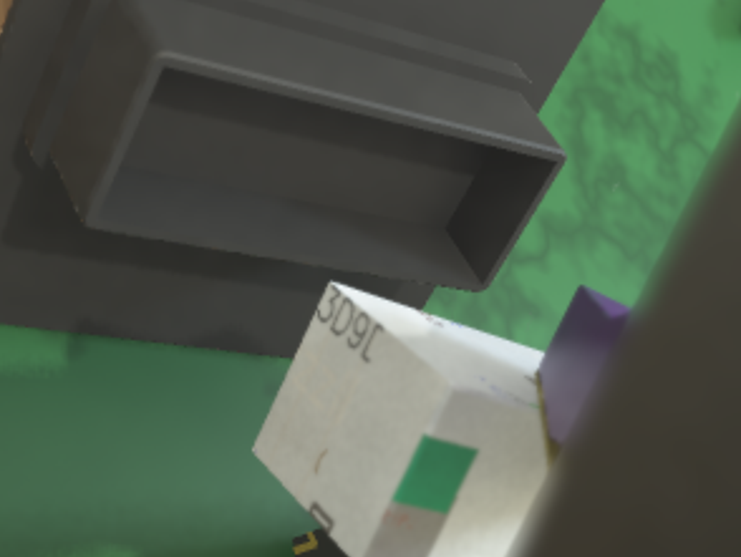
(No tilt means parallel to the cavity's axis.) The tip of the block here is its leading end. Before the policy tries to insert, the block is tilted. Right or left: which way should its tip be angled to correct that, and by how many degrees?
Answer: Right, 12 degrees
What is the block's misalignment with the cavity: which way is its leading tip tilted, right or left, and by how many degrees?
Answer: Left, 12 degrees
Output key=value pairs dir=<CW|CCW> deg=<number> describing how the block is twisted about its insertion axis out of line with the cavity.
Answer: dir=CW deg=8
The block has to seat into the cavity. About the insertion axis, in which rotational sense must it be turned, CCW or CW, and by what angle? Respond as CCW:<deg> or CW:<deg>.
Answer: CCW:8
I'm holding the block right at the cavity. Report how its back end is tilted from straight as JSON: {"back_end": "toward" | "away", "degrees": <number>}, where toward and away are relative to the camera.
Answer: {"back_end": "toward", "degrees": 12}
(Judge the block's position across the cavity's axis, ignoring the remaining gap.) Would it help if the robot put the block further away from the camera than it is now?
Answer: No
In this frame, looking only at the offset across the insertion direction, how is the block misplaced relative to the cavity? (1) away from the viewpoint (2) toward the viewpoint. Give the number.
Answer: 1
